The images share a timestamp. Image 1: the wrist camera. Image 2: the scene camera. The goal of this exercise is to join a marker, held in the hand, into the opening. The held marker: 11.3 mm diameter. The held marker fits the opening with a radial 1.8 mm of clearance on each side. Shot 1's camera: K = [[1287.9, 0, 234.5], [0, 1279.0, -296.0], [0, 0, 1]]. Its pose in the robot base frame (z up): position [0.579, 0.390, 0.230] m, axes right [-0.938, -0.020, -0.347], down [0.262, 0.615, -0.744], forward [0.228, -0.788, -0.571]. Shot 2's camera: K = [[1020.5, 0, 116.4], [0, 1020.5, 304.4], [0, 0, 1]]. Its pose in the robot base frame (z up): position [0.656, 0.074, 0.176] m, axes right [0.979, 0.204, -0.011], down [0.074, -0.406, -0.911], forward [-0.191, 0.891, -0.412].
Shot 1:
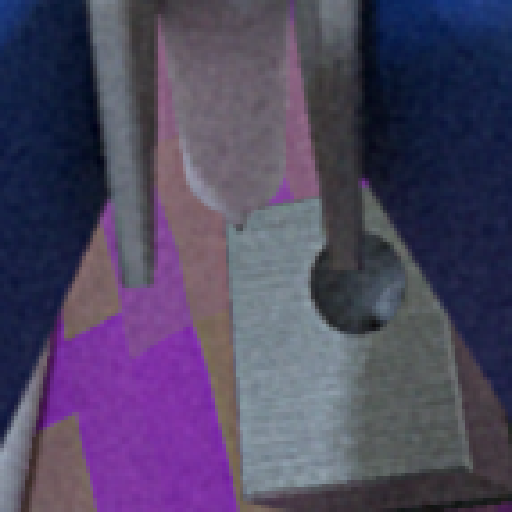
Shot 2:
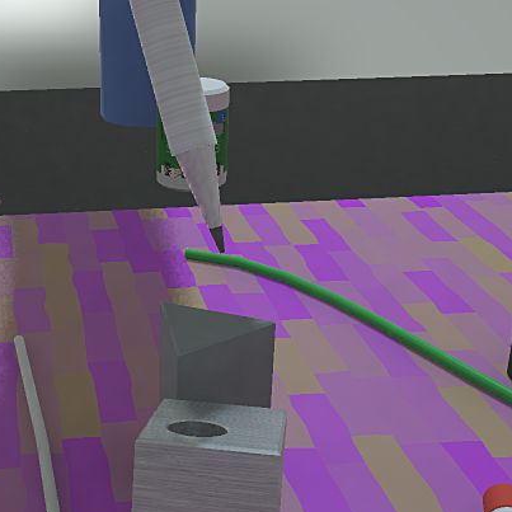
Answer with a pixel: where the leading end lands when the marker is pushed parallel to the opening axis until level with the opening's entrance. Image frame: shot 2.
(211, 427)
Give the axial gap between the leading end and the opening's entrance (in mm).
43.5
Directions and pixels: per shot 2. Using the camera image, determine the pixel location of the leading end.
(222, 252)
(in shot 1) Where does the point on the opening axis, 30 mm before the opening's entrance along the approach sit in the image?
(296, 234)
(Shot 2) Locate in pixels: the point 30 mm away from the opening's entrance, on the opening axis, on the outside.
(204, 307)
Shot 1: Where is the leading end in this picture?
(239, 225)
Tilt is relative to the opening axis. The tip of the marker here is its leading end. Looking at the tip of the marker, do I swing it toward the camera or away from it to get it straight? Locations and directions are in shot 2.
Away
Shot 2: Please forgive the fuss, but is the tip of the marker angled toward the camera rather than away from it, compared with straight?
Yes
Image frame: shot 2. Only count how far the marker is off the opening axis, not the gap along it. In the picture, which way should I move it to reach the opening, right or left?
left
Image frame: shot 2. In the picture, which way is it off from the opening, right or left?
right
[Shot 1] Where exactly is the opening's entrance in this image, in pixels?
(356, 280)
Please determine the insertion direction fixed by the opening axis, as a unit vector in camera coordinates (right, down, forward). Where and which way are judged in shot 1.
[0.34, 0.55, 0.76]
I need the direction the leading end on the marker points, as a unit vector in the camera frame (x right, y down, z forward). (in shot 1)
[0.02, 0.60, 0.80]
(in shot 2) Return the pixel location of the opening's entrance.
(197, 427)
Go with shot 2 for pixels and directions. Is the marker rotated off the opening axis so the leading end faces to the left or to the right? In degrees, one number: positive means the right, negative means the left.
19
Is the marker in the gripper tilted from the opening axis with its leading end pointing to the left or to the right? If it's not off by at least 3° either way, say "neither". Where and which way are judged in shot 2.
right
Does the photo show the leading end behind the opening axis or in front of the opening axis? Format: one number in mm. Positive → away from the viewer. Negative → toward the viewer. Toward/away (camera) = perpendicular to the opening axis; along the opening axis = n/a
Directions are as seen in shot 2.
1.0
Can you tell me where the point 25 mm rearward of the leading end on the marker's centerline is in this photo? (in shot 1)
(235, 163)
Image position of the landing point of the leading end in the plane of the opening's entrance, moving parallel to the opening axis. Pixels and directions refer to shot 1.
(335, 293)
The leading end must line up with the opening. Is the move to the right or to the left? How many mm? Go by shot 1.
3.3 mm right
